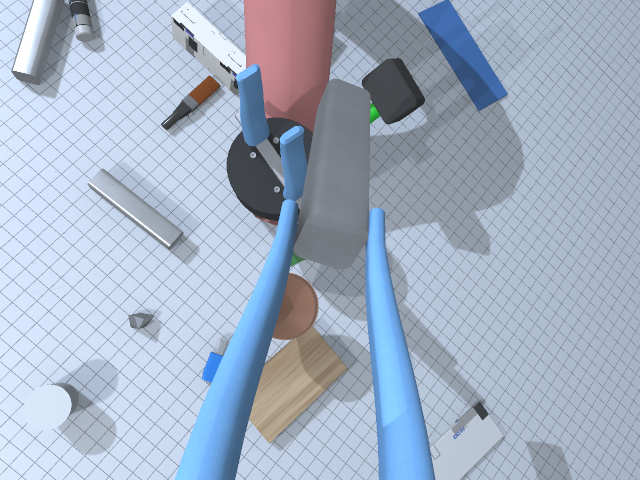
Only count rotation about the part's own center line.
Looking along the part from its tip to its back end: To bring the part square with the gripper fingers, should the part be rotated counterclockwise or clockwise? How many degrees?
Clockwise, 17.1°
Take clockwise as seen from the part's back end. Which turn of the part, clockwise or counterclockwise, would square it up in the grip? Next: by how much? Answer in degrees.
Counterclockwise, 17.1°
